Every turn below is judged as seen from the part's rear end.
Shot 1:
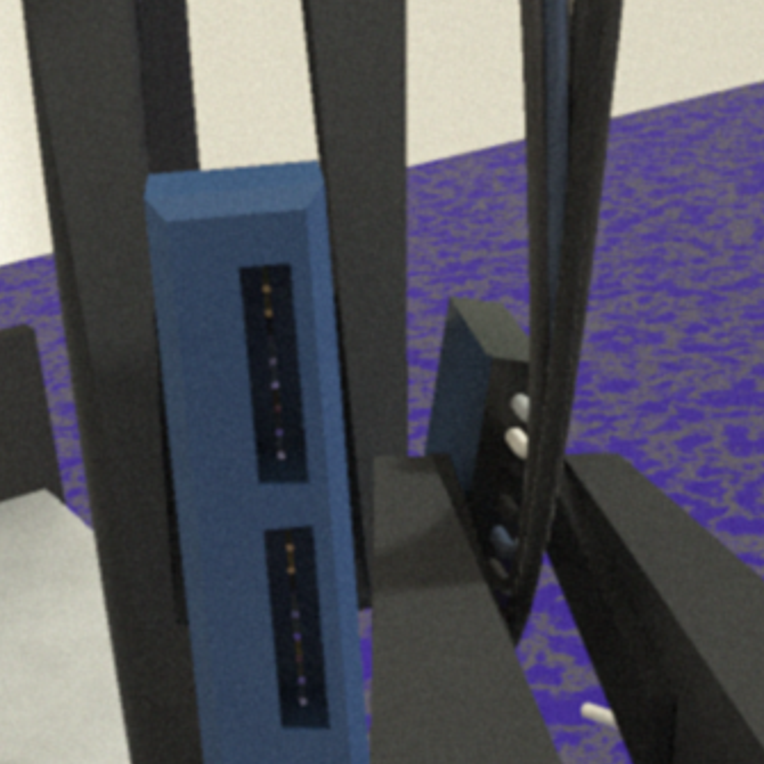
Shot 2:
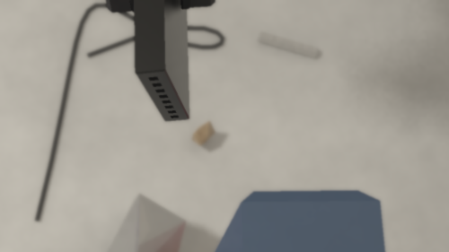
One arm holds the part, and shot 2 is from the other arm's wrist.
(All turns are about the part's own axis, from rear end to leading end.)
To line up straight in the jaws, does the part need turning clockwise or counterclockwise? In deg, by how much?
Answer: counterclockwise, 8 degrees
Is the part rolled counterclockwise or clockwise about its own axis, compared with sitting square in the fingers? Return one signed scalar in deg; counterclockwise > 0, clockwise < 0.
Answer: -8
